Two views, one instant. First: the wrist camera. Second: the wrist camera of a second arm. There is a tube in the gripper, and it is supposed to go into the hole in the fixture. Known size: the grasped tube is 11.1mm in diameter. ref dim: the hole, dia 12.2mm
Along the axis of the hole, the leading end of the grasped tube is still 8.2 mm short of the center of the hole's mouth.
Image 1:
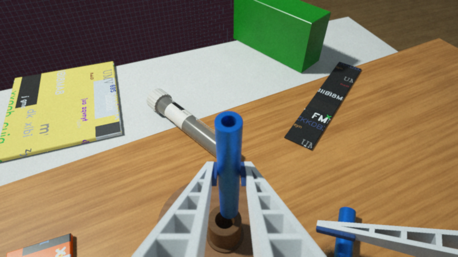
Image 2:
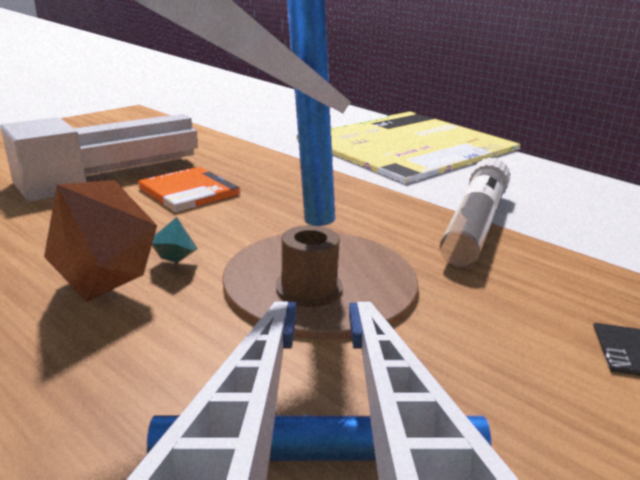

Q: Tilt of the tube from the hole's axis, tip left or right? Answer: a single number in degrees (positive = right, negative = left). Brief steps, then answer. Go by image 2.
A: Tip at [320, 218]
50 mm back along its center line: [310, 74]
If it were straight, that would be at [325, 73]
The difference has a component of 15.1 px left
At about 3.23 px/mm, that's 15.1 / 3.23 = 4.7 mm
Its upper end leans asin(4.7 / 50) = 5° that way, so its tip points right
Final answer: 5
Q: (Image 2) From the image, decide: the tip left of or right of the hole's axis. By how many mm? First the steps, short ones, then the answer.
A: Tip at [320, 218], hole at [310, 237]
Gap along the axis ≈ 8.2 mm
Pushed straight in, it lands at [319, 239]
Its miss has a component of 8.5 px right
Scale that way ≈ 2.79 px/mm
Offset = 8.5 / 2.79 = 3.0 mm
Final answer: 3.0 mm right
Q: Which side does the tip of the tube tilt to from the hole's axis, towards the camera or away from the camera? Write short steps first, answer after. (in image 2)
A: Tip at [320, 218]
50 mm back along its center line: [310, 74]
If it were straight, that would be at [325, 73]
The difference has a component of 1.1 px towards the camera
At about 0.62 px/mm, that's 1.1 / 0.62 = 1.8 mm
Its upper end leans asin(1.8 / 50) = 2° that way, so its tip points away from the camera
Final answer: Away
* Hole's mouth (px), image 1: [224, 219]
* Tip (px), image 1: [229, 210]
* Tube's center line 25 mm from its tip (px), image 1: [229, 191]
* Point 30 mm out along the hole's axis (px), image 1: [224, 194]
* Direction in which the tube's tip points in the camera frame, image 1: [0.00, 0.61, 0.79]
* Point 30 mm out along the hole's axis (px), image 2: [313, 157]
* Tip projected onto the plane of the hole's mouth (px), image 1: [229, 216]
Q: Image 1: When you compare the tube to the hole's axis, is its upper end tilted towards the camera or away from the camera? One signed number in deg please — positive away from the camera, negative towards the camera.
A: -6
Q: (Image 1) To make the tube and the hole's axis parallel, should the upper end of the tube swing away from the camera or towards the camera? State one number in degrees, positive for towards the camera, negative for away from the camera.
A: -6
